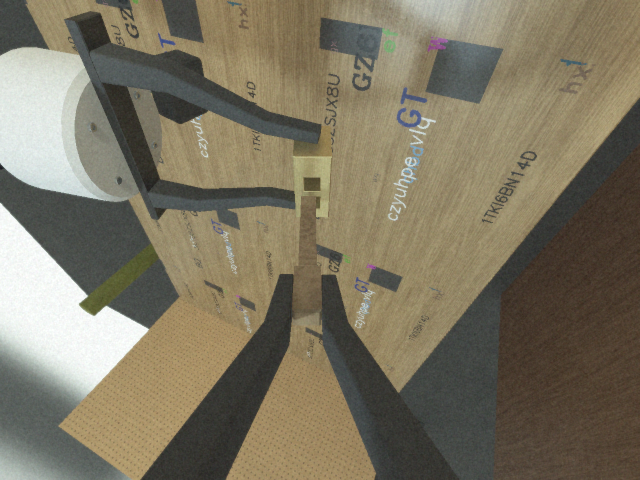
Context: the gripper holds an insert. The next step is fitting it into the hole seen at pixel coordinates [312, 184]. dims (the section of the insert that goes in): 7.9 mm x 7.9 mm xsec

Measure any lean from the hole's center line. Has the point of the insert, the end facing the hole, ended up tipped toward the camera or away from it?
Away from it
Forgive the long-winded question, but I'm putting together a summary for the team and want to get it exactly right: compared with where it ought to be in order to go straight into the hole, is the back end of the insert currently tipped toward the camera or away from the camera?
Toward
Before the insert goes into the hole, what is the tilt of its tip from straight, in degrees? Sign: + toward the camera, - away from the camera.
-3°
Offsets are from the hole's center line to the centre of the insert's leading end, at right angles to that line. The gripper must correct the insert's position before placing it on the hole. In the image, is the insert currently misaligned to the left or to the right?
To the left
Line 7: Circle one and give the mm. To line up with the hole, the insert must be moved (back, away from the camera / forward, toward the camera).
Forward, toward the camera, 7 mm
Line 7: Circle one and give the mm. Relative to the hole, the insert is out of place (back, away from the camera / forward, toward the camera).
Back, away from the camera, 7 mm
